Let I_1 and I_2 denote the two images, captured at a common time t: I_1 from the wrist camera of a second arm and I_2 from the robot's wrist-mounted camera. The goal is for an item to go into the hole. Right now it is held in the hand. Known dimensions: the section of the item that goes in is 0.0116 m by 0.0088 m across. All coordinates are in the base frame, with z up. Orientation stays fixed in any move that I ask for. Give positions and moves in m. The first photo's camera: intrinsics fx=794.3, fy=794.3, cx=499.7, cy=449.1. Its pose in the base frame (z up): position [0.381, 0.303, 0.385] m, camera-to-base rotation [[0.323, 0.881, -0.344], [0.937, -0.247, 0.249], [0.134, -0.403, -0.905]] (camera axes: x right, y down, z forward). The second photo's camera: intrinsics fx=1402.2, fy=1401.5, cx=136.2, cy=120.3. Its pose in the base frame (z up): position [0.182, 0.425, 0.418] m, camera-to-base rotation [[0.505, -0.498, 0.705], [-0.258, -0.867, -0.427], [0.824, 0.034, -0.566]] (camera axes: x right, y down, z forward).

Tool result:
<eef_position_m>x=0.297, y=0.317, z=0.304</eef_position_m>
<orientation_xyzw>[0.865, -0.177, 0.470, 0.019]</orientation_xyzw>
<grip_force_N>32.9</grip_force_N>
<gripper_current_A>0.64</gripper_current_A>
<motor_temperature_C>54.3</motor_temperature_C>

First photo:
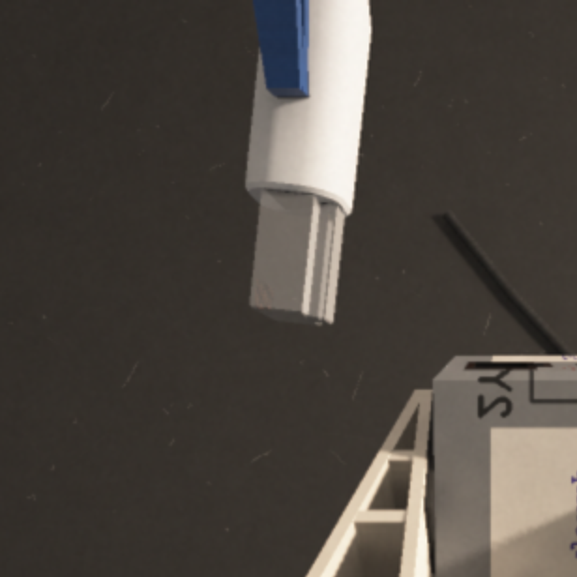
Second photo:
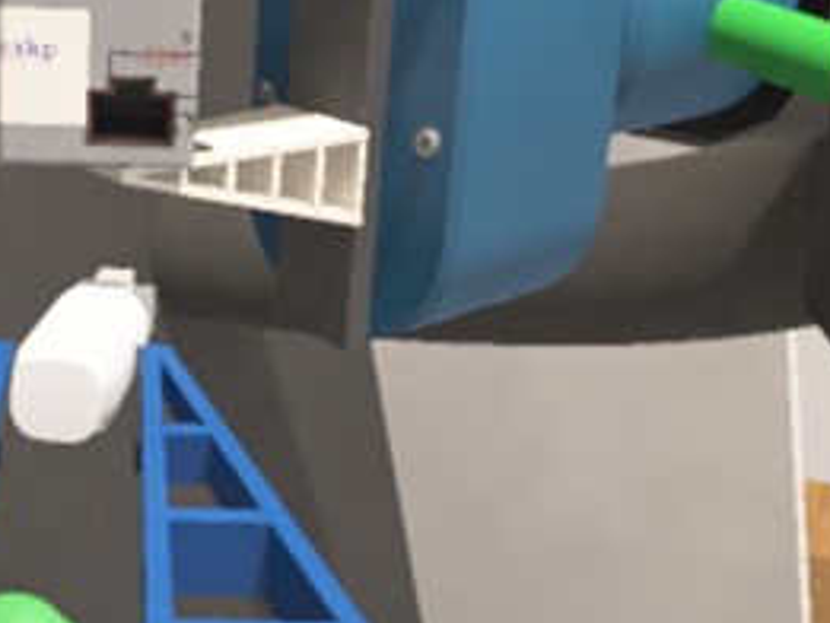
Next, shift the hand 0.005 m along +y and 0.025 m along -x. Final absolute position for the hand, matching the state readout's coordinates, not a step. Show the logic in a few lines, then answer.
Now at x=0.297, y=0.317, z=0.304
Move by x=-0.025, y=0.005, z=0.000
x: 0.297 - 0.025 = 0.272
y: 0.317 + 0.005 = 0.322
z: 0.304 + 0.000 = 0.304
Answer: x=0.272, y=0.322, z=0.304

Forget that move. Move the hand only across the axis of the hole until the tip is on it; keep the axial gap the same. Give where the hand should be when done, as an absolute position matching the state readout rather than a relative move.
x=0.307, y=0.343, z=0.309
